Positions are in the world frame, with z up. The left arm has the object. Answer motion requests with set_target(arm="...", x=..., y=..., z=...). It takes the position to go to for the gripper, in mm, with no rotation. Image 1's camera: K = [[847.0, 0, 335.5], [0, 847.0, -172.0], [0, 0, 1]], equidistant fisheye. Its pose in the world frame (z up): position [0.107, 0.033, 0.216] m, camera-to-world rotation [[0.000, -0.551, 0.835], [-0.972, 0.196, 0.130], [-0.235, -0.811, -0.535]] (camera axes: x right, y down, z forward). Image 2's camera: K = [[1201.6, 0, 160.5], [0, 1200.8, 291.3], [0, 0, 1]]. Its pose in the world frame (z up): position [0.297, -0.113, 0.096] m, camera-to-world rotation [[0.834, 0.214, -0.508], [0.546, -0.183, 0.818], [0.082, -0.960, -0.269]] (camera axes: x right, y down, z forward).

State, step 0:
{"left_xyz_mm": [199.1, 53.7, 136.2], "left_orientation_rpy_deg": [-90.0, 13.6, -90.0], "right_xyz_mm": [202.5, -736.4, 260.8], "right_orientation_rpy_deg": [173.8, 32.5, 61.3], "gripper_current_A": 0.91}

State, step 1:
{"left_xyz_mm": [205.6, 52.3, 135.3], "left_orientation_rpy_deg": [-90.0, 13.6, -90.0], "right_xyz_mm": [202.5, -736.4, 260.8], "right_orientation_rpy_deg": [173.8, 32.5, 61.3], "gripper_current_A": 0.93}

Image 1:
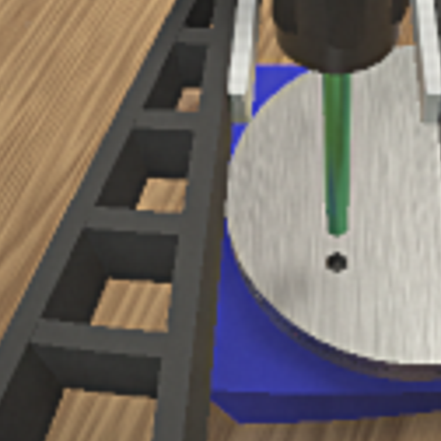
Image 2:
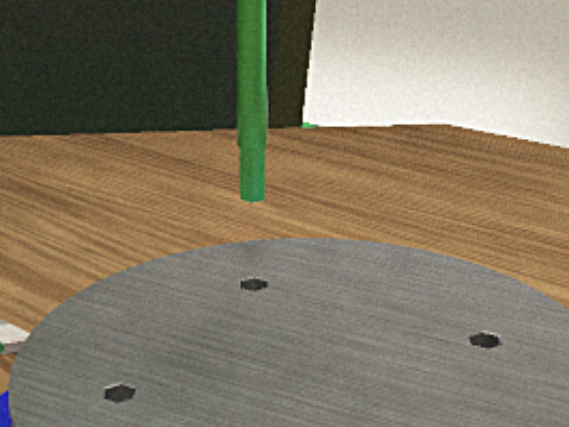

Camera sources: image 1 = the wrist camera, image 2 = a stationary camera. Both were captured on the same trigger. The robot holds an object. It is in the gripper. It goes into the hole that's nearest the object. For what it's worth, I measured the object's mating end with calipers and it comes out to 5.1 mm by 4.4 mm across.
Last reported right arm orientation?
[173.8, 32.5, 61.3]
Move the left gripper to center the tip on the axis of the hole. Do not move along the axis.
set_target(arm="left", x=205.6, y=52.3, z=135.3)
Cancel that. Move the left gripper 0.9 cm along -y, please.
set_target(arm="left", x=205.6, y=43.3, z=135.3)
